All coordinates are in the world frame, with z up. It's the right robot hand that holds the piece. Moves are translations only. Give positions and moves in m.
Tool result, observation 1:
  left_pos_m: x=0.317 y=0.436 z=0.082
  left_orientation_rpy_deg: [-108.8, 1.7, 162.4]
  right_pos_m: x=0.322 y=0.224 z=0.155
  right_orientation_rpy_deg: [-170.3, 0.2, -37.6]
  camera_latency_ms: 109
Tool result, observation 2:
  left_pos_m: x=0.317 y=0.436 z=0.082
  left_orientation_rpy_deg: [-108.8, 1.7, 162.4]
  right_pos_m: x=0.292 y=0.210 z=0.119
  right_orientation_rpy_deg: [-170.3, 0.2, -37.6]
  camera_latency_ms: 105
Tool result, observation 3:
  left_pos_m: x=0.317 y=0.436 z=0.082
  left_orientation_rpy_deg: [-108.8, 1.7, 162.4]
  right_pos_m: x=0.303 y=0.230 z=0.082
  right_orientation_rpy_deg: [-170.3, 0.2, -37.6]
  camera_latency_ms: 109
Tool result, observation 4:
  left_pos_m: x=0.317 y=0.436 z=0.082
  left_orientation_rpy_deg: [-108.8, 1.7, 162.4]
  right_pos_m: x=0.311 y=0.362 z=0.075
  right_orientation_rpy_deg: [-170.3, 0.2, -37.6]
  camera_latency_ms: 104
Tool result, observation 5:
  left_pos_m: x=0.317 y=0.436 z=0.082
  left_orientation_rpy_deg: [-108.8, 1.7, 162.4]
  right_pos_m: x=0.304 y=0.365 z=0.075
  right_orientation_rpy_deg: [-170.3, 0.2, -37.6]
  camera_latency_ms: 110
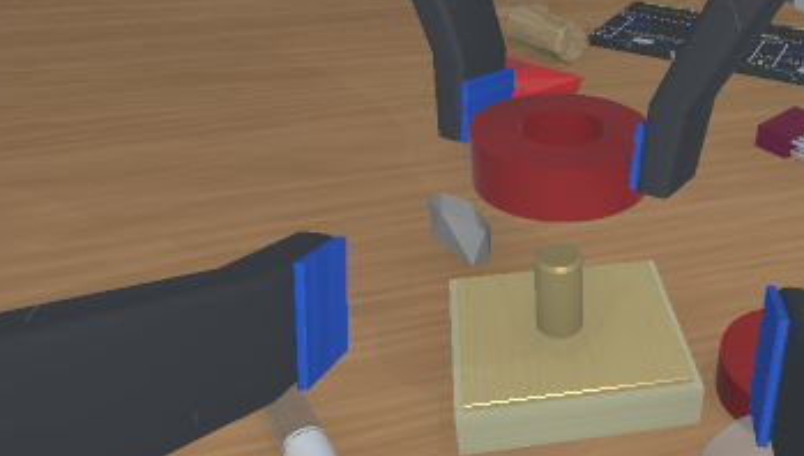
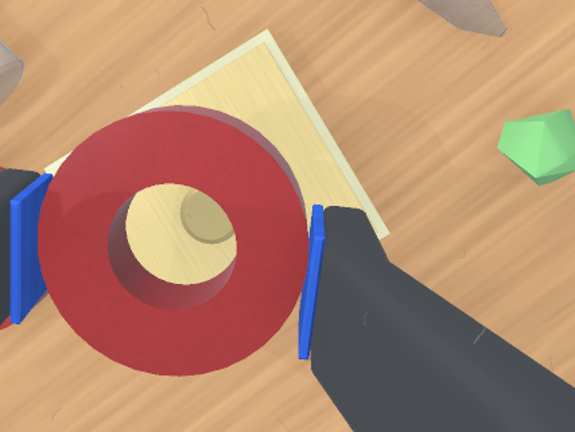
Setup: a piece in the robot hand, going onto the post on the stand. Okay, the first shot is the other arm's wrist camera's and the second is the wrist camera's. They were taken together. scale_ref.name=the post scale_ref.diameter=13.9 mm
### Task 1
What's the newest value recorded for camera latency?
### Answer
110 ms
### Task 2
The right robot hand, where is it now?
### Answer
x=0.304 y=0.365 z=0.075
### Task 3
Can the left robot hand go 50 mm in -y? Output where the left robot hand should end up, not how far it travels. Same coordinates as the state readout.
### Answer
x=0.317 y=0.386 z=0.082
